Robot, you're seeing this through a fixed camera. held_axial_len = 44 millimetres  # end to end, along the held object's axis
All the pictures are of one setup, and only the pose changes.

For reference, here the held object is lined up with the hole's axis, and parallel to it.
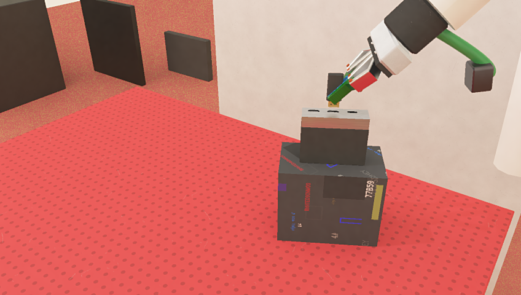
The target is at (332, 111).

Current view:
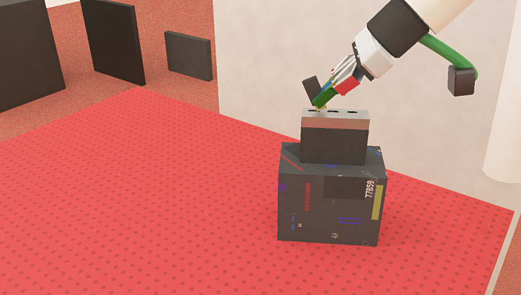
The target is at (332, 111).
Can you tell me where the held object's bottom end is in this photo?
(322, 108)
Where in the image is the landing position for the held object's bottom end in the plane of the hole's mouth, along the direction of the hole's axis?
(321, 111)
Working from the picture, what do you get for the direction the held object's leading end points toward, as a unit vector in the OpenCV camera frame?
[0.42, 0.81, 0.40]

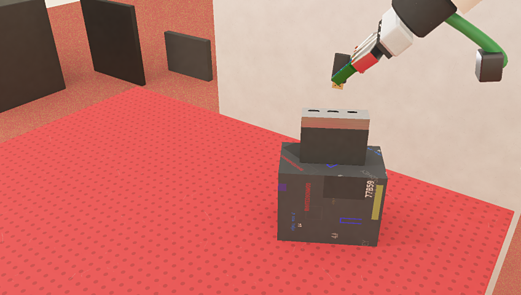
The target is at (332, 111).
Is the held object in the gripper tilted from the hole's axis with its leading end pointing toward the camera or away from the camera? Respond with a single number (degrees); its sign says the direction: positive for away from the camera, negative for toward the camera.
-3
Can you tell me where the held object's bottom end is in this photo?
(337, 88)
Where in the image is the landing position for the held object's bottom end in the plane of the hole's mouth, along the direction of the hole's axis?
(335, 108)
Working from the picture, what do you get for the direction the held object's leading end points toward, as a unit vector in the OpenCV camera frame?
[-0.07, 0.88, 0.48]

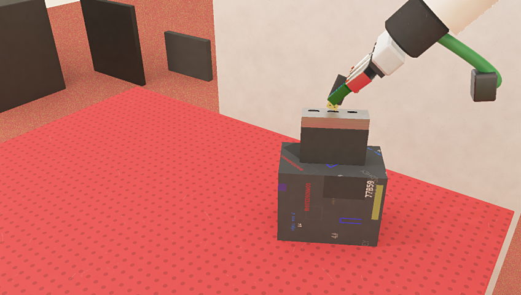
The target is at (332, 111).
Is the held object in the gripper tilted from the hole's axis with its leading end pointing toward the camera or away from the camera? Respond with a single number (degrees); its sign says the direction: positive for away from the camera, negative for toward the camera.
-9
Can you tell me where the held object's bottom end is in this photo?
(331, 108)
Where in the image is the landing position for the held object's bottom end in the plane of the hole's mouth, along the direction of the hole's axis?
(330, 111)
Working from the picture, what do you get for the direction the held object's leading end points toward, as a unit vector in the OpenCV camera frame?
[-0.34, 0.85, 0.39]

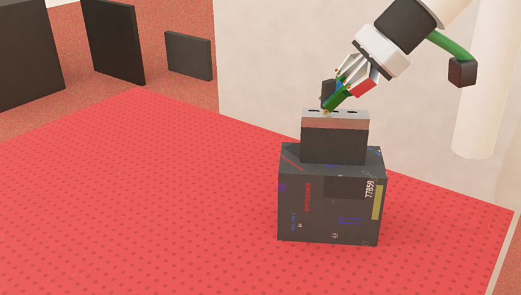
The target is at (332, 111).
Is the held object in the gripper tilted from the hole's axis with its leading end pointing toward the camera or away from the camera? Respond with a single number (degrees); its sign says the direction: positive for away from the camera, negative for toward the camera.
0
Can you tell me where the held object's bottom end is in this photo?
(326, 113)
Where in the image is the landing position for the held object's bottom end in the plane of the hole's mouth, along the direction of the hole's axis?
(326, 115)
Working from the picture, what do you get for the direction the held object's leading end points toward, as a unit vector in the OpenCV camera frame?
[0.01, 0.86, 0.50]

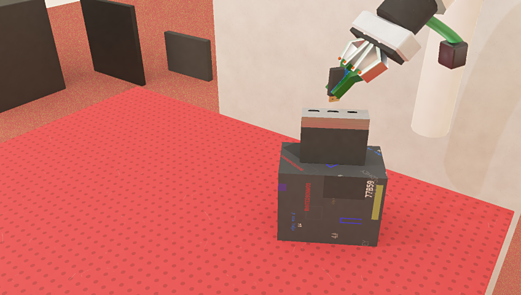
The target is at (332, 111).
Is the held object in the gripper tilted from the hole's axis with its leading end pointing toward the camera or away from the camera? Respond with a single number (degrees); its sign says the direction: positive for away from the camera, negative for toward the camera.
+1
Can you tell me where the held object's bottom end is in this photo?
(333, 101)
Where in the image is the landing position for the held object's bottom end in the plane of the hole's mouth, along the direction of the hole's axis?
(332, 111)
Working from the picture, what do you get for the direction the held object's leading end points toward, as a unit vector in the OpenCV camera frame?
[-0.02, 0.85, 0.52]

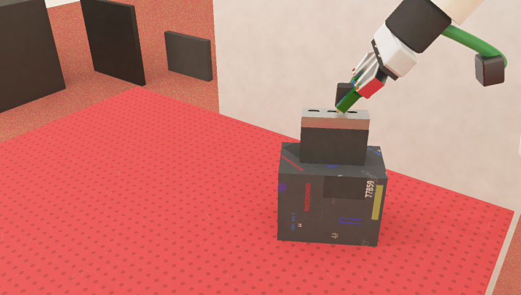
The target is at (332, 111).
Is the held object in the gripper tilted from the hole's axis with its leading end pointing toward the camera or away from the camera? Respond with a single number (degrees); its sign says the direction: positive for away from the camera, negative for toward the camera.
+20
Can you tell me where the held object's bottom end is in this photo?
(341, 110)
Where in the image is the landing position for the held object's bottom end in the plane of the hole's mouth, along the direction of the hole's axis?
(341, 112)
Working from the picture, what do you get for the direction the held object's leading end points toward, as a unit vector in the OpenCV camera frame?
[0.04, 0.64, 0.77]

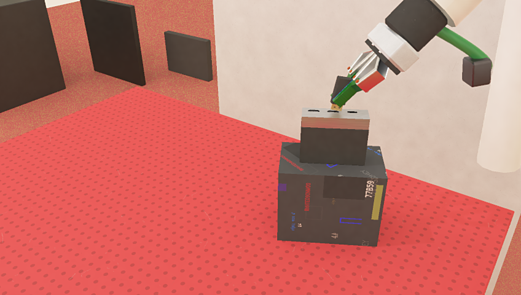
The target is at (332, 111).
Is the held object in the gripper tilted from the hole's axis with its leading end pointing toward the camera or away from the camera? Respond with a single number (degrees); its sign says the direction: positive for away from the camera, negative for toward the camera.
-2
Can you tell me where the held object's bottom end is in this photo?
(335, 109)
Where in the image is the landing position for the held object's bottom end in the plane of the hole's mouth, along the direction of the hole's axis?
(335, 111)
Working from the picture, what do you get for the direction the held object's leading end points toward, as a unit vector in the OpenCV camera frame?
[-0.17, 0.85, 0.49]
